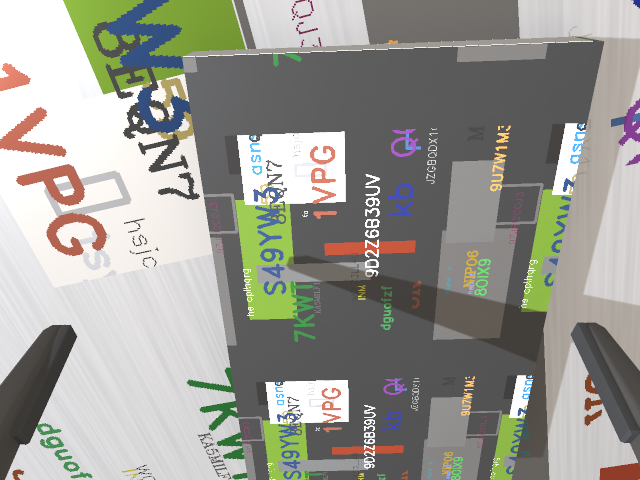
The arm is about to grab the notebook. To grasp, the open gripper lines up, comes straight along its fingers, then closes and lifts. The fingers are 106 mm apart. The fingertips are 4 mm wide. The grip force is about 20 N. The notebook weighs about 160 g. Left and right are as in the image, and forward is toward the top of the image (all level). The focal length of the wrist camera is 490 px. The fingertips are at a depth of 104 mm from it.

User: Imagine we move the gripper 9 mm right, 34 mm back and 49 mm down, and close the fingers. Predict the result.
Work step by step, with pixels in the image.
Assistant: Open fingertips: (189, 320) and (506, 319)
Their height above the table: 2 mm
Way in: a finger hits the notebook at (521, 352).
Answer: A finger hits the notebook on the way in.

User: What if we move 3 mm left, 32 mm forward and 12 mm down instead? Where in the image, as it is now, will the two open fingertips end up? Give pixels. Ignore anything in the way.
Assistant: (53, 168) and (568, 165)

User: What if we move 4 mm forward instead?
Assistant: (70, 316) and (577, 313)
